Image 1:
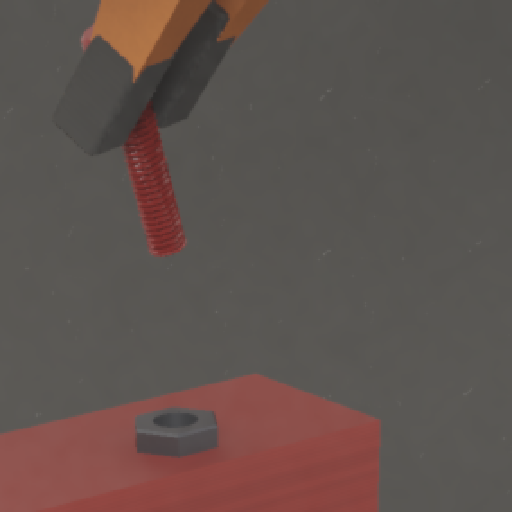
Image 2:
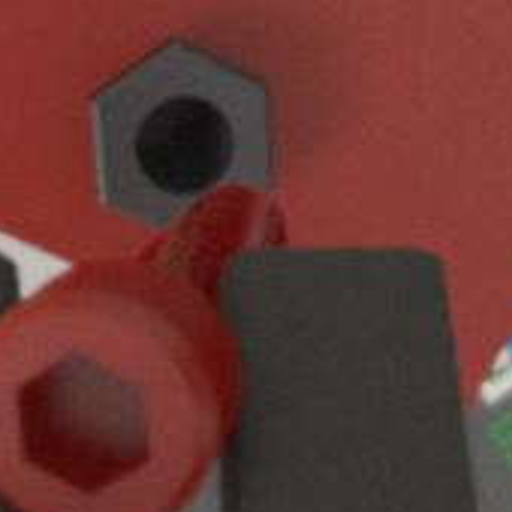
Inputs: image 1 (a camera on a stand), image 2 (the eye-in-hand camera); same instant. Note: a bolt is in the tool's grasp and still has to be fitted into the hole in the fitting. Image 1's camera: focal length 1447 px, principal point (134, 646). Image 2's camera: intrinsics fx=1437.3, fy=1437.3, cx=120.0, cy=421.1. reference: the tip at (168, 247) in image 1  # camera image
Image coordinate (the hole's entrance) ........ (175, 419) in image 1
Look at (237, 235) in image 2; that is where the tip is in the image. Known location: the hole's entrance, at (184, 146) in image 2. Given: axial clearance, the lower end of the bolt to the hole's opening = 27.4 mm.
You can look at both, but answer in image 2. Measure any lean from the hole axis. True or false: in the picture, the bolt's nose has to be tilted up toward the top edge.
True
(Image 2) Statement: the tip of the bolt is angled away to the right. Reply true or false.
true
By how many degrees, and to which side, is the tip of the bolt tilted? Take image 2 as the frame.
17.6° to the right
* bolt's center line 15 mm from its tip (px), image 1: (144, 154)
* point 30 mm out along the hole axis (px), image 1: (167, 229)
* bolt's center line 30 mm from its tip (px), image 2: (106, 395)
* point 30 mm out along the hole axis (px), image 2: (245, 246)
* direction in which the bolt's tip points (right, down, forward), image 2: [0.23, -0.32, 0.92]
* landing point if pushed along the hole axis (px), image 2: (183, 145)
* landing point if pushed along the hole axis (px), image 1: (175, 420)
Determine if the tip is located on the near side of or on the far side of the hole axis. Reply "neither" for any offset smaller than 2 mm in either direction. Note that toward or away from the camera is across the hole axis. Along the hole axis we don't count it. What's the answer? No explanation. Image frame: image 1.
neither
